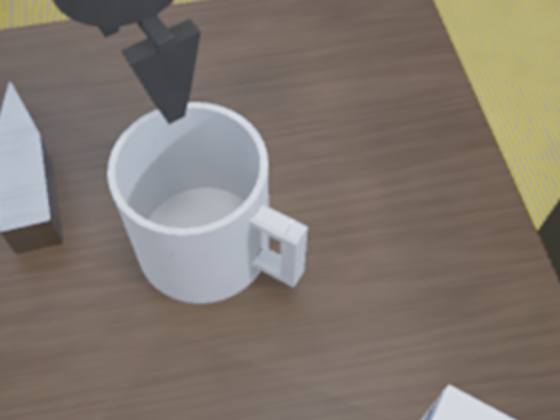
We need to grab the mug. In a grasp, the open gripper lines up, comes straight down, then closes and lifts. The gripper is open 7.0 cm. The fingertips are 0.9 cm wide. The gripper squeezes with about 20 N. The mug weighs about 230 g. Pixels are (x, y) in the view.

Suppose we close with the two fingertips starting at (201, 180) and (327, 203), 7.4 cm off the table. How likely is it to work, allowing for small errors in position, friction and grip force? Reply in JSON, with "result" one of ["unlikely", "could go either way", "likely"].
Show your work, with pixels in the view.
Way in: clear.
The fingers overlap it by 1.3 cm from their tips.
Width at the pads: 0.3 cm
Once gripped, the pads press on it about 5° from head-on.
Weight: about 230 g
Center of mass: (205, 217), 3.5 cm horizontally from the middle of where it's gripped
The pads can hold that.
Answer: {"result": "likely"}
